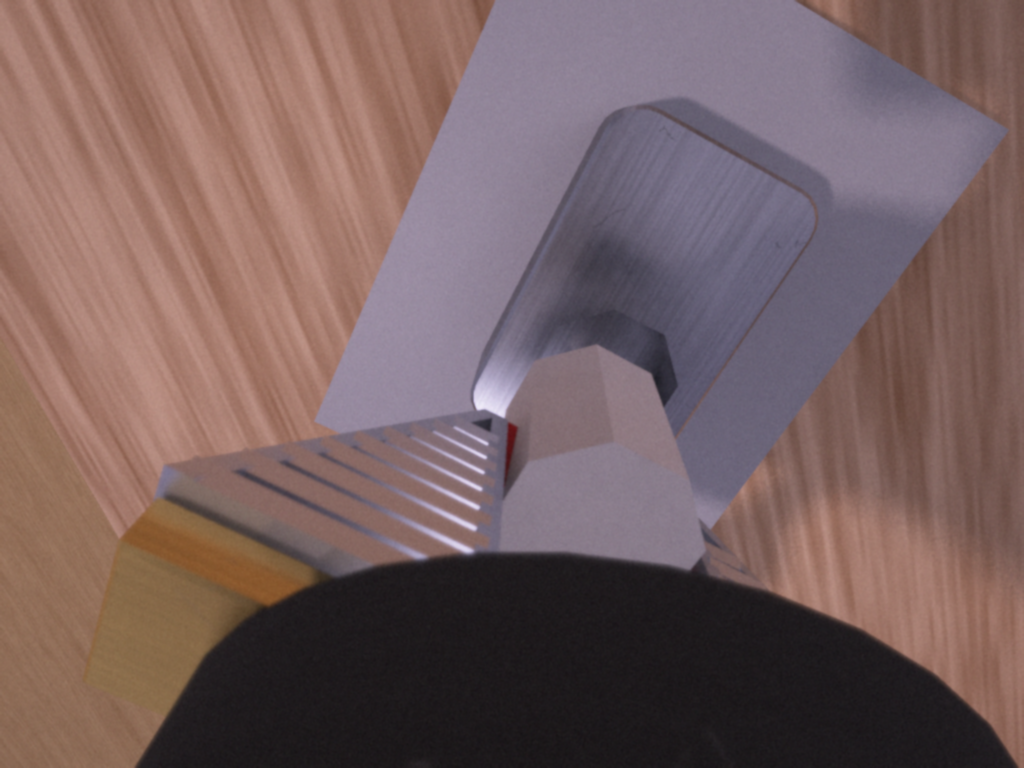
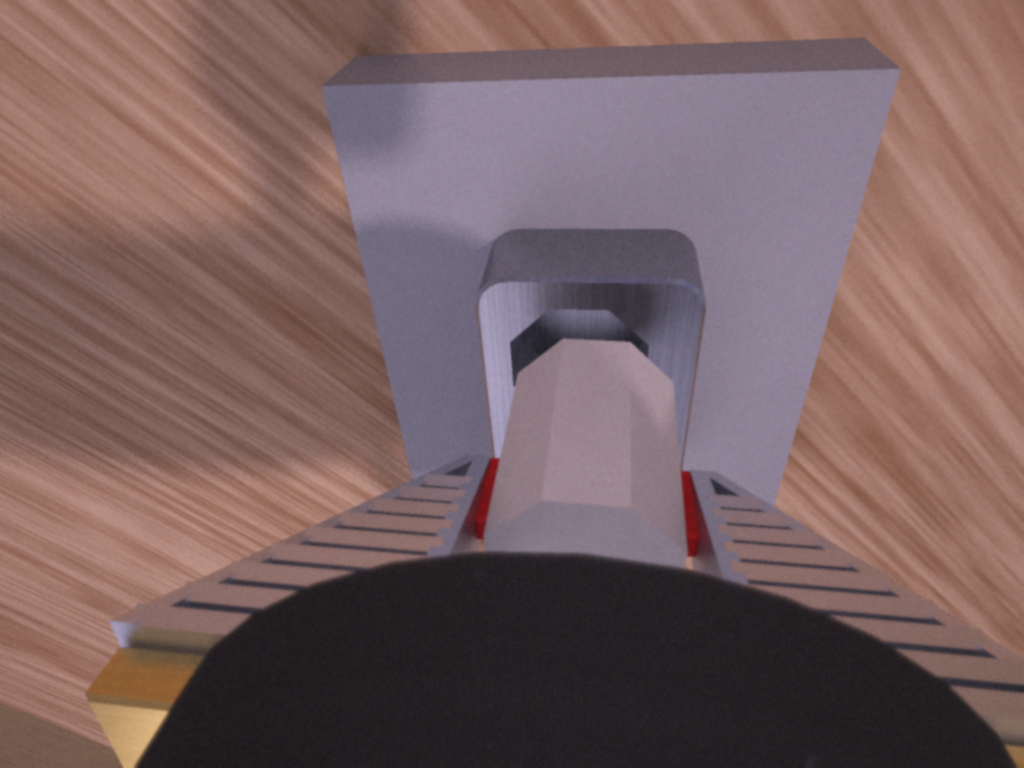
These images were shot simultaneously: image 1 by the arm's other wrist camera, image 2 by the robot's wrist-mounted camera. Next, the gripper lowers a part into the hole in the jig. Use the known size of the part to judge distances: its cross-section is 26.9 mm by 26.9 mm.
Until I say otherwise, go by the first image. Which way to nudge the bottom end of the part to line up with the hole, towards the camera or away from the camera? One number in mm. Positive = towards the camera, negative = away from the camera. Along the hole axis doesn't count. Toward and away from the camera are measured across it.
1.1

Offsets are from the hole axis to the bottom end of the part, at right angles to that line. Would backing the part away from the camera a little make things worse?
Yes

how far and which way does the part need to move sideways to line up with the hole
5.0 mm right

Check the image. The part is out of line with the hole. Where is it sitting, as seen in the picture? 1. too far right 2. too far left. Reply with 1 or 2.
2

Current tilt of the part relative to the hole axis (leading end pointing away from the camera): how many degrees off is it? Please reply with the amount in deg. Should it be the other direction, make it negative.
-1
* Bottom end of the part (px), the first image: [584, 419]
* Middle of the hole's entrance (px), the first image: [605, 379]
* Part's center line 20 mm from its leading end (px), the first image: [590, 475]
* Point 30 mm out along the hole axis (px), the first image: [618, 447]
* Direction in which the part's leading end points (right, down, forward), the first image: [0.06, -0.39, 0.92]
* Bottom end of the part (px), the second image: [593, 401]
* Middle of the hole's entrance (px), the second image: [578, 366]
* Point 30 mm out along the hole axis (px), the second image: [569, 477]
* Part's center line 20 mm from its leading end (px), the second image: [587, 483]
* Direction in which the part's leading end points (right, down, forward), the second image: [0.14, -0.62, 0.77]
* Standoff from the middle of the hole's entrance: 15.1 mm
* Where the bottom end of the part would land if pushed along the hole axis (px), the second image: [595, 351]
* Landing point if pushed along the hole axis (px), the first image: [581, 388]

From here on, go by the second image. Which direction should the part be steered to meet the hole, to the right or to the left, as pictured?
It should be steered to the left.

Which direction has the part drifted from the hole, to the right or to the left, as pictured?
It has drifted to the right.

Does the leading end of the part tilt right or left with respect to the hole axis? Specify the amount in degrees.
1° right
